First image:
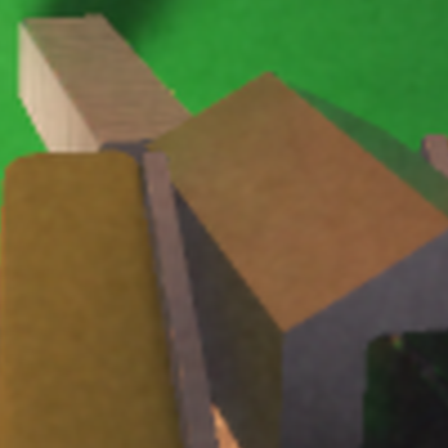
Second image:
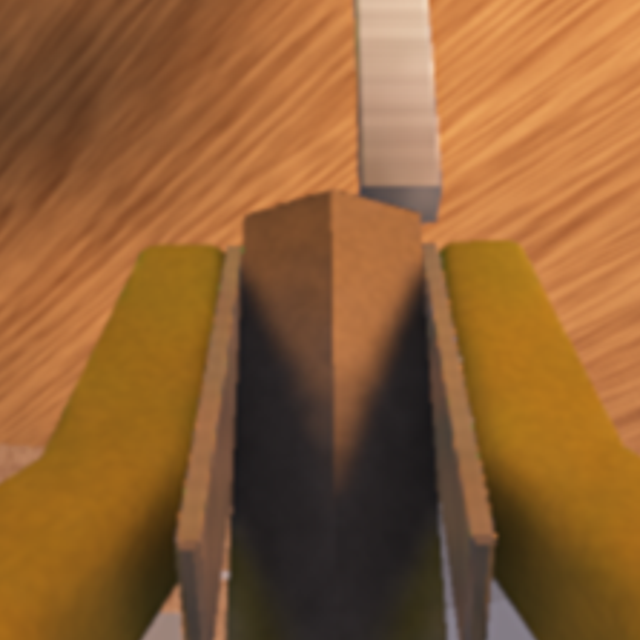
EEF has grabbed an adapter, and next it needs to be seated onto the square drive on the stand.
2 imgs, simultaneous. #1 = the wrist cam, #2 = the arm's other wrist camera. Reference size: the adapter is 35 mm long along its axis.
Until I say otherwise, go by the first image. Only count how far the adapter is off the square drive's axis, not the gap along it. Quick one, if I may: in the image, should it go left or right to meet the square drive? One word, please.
left
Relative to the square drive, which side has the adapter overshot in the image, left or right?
Right
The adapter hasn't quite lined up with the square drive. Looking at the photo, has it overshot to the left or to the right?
It has overshot to the right.
